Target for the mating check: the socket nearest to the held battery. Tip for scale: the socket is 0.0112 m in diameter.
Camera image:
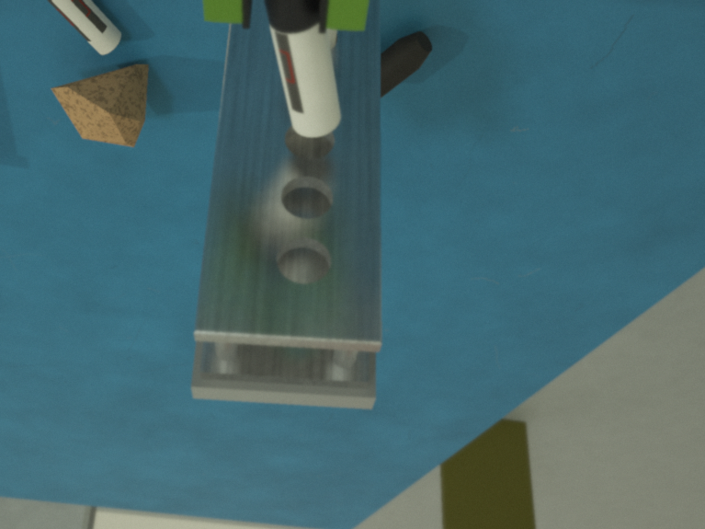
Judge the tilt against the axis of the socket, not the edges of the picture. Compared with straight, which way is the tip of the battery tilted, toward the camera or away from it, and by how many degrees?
Toward the camera, 3.9°
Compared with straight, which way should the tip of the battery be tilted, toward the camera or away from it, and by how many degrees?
Away from the camera, 3.9°
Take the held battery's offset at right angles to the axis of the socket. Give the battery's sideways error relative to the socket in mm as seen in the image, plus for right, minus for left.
+1 mm
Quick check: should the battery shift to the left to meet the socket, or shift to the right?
It should shift to the left.
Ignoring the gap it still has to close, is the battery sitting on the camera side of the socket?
Yes
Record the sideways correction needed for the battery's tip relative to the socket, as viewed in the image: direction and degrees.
Left, 12.8°
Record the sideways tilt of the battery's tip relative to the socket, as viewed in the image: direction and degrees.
Right, 12.8°
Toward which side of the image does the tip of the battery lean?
Right
